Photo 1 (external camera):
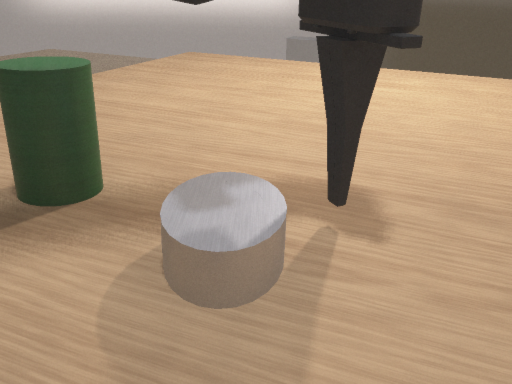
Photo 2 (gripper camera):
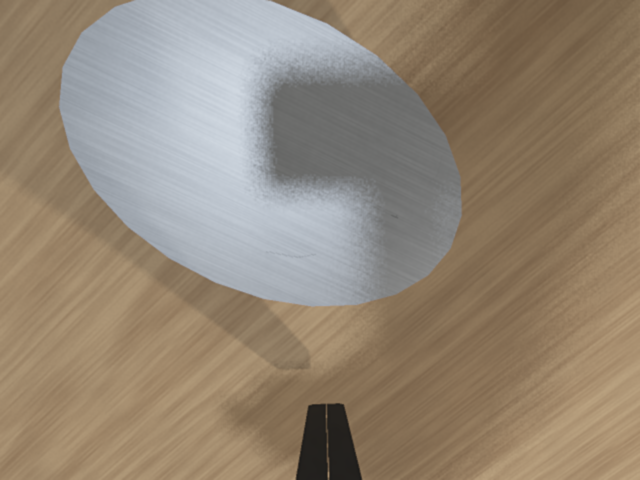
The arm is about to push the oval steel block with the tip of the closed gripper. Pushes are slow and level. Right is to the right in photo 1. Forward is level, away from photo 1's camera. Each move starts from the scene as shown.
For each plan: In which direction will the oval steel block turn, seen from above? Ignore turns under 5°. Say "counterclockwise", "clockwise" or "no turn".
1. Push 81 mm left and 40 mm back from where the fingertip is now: counterclockwise
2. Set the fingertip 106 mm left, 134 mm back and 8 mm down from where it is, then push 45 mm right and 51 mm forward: counterclockwise
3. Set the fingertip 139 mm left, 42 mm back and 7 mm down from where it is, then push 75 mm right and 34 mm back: counterclockwise
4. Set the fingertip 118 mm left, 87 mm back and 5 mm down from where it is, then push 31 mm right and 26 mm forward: no turn
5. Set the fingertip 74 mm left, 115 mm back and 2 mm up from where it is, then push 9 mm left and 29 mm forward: clockwise
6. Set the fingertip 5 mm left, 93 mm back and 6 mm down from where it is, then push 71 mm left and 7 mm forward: clockwise
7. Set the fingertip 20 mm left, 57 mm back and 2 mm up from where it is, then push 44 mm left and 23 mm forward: counterclockwise
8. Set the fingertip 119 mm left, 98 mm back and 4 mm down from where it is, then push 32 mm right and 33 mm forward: no turn
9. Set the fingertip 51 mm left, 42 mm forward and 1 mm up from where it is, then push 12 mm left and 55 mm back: no turn
